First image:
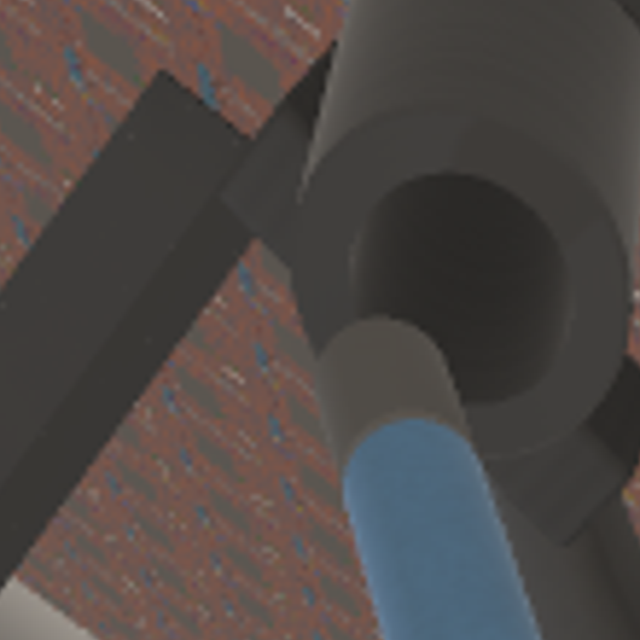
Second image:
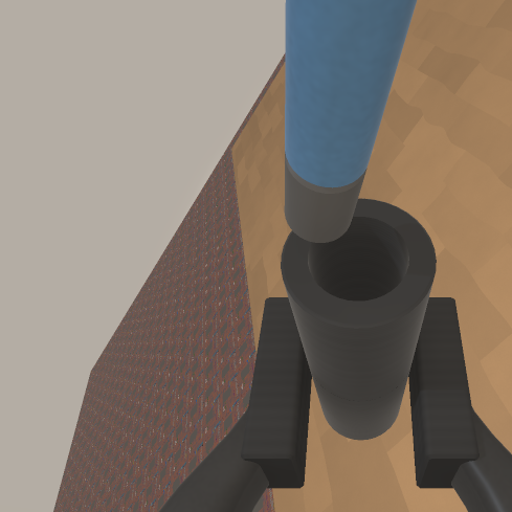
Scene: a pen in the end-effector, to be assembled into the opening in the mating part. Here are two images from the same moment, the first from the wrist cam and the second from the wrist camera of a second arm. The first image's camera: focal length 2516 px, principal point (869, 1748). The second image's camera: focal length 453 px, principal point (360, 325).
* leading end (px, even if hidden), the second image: (318, 216)
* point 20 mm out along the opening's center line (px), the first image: (432, 473)
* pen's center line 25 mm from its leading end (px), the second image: (346, 22)
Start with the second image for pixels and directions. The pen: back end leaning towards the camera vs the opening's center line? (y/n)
yes
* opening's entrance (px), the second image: (358, 256)
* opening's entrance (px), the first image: (461, 293)
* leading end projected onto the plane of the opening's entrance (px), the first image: (389, 330)
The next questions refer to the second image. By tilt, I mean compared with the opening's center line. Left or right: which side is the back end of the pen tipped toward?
Right
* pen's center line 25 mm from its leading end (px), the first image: (455, 619)
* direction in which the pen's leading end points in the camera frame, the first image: [-0.26, -0.79, 0.55]
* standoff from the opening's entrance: 5.8 mm
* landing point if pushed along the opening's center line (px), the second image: (322, 246)
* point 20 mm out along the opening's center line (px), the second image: (356, 123)
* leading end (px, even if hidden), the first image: (379, 379)
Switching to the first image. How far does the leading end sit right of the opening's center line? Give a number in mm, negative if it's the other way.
-3.6
